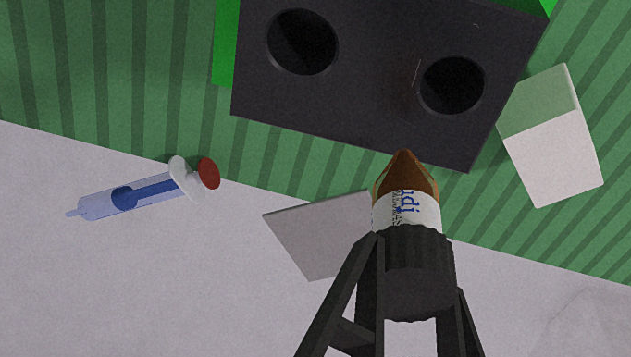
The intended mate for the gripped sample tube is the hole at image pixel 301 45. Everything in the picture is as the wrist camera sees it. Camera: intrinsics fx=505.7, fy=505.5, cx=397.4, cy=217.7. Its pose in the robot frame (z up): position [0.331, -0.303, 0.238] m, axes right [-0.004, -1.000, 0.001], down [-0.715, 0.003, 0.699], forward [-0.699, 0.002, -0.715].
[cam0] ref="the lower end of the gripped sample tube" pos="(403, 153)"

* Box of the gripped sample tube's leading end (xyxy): [396, 147, 411, 159]
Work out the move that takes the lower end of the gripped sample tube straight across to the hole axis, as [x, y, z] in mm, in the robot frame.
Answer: [23.1, 22.7, 0.0]
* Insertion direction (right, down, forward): [0.00, -0.70, 0.72]
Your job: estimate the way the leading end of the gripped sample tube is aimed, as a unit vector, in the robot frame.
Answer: [0.05, 0.02, -1.00]
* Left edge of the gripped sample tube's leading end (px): (396, 152)
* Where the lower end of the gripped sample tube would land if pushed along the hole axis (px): (403, 132)
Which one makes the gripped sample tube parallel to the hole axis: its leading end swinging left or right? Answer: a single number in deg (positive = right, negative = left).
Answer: 1
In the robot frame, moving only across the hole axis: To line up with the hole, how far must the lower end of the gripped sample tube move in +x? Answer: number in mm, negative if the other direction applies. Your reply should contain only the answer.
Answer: 23.1
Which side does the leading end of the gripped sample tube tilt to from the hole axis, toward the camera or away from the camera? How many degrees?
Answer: Toward, 3 degrees
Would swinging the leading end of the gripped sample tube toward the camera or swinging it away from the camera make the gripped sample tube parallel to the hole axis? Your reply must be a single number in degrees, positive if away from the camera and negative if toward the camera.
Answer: 3
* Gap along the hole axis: 8.9 mm
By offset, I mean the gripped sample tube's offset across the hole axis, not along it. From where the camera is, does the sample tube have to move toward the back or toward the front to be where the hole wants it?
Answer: front
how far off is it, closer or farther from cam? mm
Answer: farther, 19.2 mm
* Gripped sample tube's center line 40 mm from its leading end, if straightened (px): (405, 285)
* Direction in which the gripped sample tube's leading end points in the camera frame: [-0.02, -0.73, 0.68]
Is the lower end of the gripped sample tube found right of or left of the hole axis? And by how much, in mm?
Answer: Right, 26.1 mm
